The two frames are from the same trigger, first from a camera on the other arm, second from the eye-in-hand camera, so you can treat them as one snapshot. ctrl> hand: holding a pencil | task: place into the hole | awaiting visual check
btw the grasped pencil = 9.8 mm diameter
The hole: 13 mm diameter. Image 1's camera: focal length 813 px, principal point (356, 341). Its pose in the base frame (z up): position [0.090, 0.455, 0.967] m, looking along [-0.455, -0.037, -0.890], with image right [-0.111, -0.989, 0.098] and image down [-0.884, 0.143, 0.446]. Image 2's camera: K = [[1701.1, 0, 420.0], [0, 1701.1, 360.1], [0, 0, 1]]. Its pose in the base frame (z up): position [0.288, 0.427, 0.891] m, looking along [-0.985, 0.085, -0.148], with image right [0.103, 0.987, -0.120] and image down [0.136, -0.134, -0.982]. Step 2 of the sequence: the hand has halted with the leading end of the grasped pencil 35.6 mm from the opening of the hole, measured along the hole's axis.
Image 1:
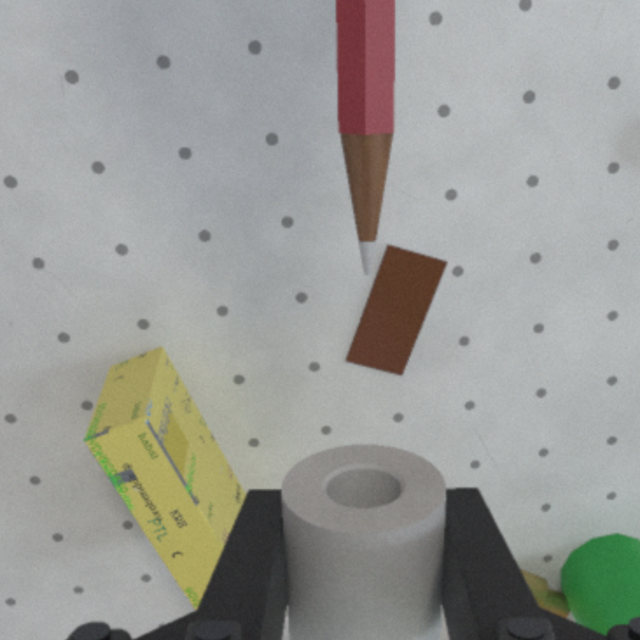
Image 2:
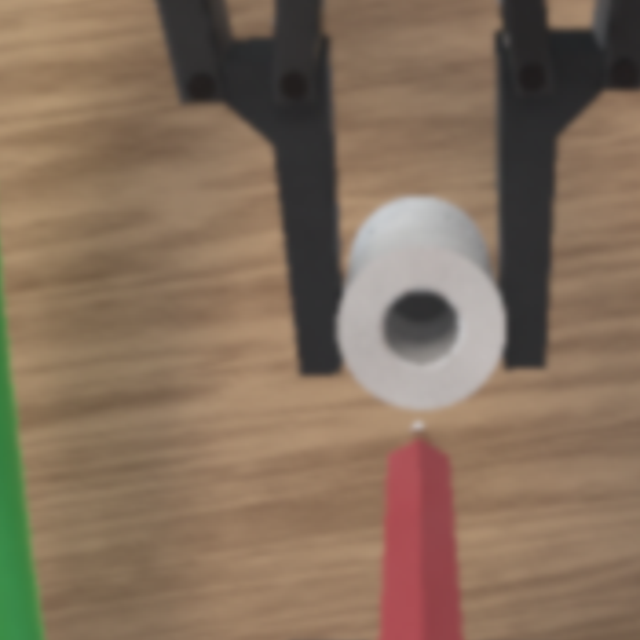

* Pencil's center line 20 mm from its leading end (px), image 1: (366, 150)
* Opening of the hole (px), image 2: (421, 328)
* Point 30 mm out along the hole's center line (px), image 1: (362, 321)
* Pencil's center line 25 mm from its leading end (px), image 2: (418, 477)

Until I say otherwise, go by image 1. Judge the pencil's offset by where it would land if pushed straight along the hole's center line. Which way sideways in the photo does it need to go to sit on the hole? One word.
left
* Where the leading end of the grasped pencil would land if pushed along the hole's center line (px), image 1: (368, 463)
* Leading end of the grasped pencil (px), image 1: (367, 274)
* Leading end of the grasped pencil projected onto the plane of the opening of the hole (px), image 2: (416, 370)
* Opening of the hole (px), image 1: (363, 484)

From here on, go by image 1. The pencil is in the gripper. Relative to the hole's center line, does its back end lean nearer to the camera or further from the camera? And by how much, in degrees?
1 deg further
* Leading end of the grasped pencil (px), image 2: (418, 425)
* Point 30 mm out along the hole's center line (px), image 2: (423, 370)
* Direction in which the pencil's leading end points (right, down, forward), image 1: [0.01, 0.93, 0.36]

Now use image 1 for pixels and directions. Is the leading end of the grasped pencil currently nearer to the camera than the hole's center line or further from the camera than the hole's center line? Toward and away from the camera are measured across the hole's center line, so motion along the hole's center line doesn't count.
Further

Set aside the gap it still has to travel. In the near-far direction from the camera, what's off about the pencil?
It's too far from the camera.
